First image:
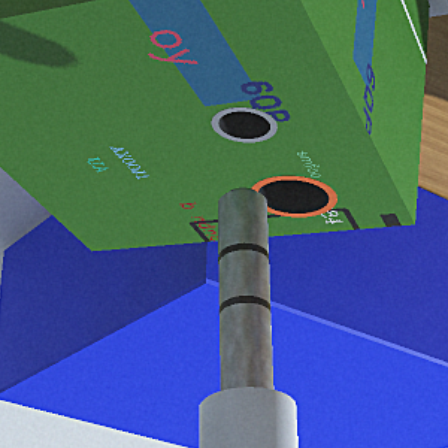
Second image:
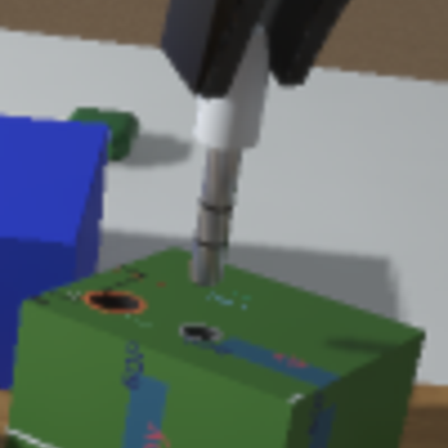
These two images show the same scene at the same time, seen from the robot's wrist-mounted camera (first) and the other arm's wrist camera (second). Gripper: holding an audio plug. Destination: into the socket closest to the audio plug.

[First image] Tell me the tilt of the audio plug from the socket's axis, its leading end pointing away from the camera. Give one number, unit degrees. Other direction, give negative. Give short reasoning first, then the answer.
If it were straight, the audio plug would be seen about 63° from end-on
It's seen about 55° from end-on
Its back end leans 63 - 55 = 8° towards the camera, so its leading end points away from the camera
Answer: 8
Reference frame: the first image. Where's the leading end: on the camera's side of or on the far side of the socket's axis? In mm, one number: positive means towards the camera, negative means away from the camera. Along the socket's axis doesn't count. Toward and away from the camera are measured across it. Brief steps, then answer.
The first image: leading end at (242, 197), socket at (244, 125)
The second image: leading end at (205, 282), socket at (200, 332)
Let g be the gap along the axis, d the offset away from the first image's camera, and s the offset to the right in the first image
s ≈ 0.8 mm
In the first image it looks 9.1 mm out along the axis: 0.86 g + 0.51 d = 9.1
In the second image it looks -0.7 mm across the axis (right is positive): -0.6 d - 0.8 s = -0.7
Solving: g = 10.5 mm, d = 0.1 mm
Answer: -0.1
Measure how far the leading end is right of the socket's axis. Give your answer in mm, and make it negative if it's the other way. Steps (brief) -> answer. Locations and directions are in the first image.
Leading end at (242, 197), socket at (244, 125)
Gap along the axis ≈ 10.6 mm
Pushed straight in, it lands at (250, 126)
Its miss has a component of 6.1 px right
Scale that way ≈ 7.57 px/mm
Offset = 6.1 / 7.57 = 0.8 mm
Answer: 0.8
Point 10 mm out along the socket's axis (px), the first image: (236, 192)
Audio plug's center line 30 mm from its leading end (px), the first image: (247, 407)
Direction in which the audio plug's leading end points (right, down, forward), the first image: [0.02, -0.90, 0.43]
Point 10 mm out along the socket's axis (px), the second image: (208, 284)
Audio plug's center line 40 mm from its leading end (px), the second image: (234, 84)
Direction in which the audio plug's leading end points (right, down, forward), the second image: [-0.05, 0.81, 0.59]
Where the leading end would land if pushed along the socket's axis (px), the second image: (196, 333)
